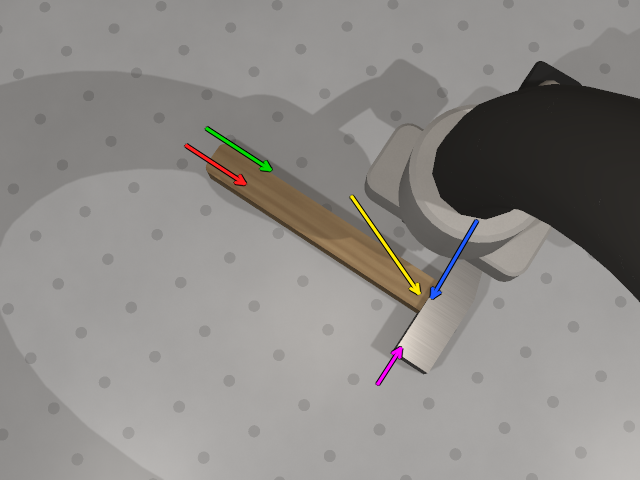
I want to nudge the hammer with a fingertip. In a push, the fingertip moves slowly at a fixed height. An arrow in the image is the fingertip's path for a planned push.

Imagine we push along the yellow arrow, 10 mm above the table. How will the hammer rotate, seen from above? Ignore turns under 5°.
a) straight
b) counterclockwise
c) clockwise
b
